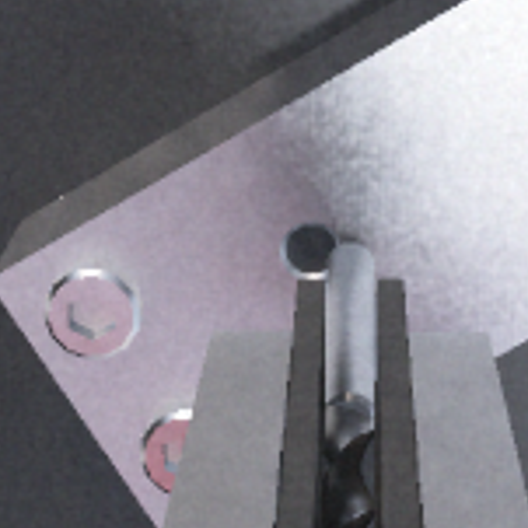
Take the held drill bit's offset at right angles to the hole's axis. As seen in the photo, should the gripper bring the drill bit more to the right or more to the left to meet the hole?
It should bring it more to the left.
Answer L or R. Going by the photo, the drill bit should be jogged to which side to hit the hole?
L
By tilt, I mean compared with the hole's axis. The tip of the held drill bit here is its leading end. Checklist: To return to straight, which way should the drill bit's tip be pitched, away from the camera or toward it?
The tip should be pitched 5° away from the camera.
